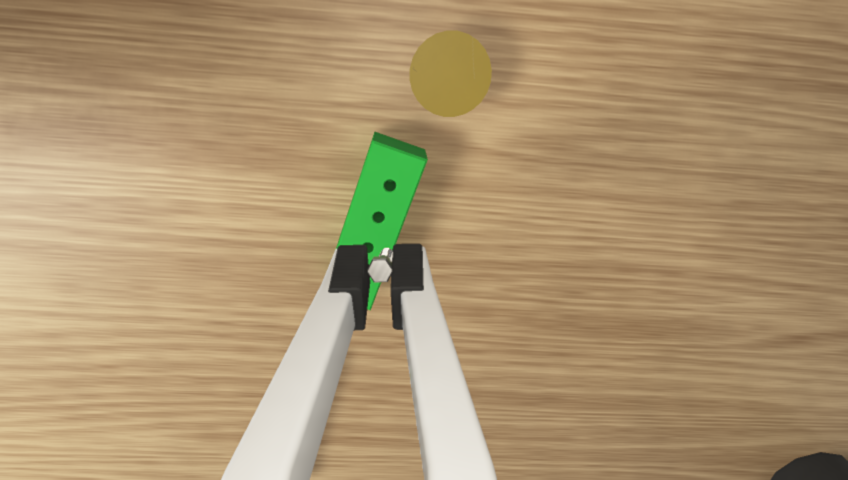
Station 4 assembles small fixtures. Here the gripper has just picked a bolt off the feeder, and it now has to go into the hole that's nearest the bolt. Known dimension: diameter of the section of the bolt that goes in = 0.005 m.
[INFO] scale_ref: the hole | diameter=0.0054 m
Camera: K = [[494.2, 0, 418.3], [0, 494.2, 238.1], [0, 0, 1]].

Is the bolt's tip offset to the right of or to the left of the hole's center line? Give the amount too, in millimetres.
4 mm right

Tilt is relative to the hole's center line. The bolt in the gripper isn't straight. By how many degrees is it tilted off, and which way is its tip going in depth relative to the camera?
13°, tip away from the camera

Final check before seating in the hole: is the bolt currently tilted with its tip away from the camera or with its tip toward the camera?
It is tilted with its tip 13° away from the camera.

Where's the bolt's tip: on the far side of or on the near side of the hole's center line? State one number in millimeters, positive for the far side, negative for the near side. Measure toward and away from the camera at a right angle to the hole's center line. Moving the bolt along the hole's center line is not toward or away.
-1

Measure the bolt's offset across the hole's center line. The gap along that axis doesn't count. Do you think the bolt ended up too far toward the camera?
Yes

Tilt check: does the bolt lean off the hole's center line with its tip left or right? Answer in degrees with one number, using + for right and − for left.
5

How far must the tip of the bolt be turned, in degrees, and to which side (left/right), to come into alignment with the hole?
5 degrees, left

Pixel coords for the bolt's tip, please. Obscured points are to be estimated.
(387, 254)

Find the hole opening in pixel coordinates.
(378, 217)

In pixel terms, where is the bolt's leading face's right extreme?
(393, 254)

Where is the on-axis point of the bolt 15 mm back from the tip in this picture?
(383, 263)

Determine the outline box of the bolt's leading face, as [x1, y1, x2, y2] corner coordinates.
[380, 247, 393, 260]

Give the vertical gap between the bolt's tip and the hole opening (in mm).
41

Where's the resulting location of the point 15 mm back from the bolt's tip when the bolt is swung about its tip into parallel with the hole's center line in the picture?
(386, 272)

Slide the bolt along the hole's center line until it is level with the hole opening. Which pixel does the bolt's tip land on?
(388, 216)

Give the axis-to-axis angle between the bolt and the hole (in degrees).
14
